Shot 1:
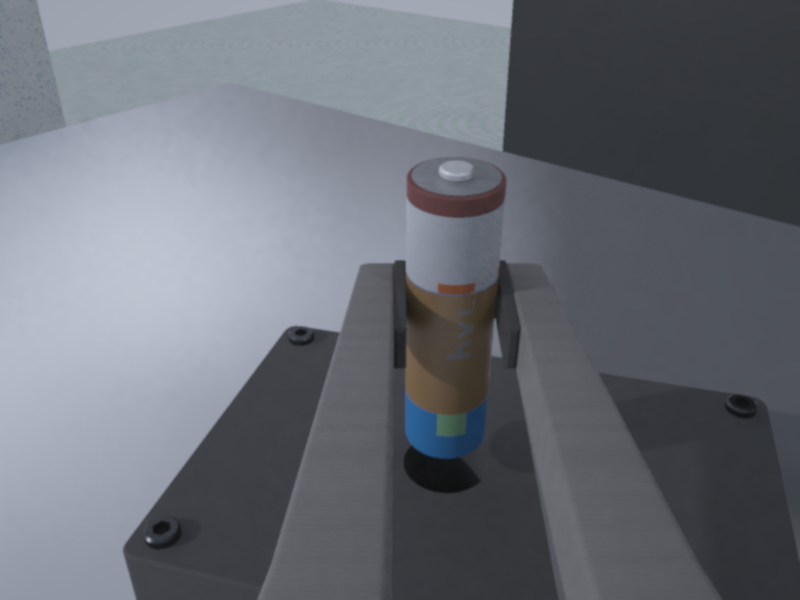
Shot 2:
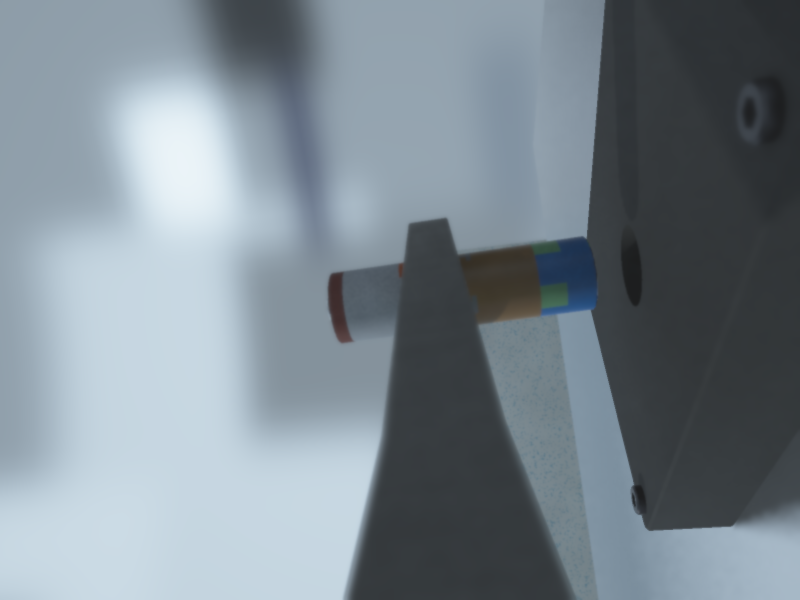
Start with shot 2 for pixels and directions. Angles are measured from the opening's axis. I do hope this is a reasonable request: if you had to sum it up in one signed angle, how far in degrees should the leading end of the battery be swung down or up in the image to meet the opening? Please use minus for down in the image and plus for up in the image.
-2°
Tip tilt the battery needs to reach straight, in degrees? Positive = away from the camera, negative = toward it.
-3°
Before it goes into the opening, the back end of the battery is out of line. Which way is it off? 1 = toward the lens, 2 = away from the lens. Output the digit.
1
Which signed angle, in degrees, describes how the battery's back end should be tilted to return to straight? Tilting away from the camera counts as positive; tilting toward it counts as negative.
+3°
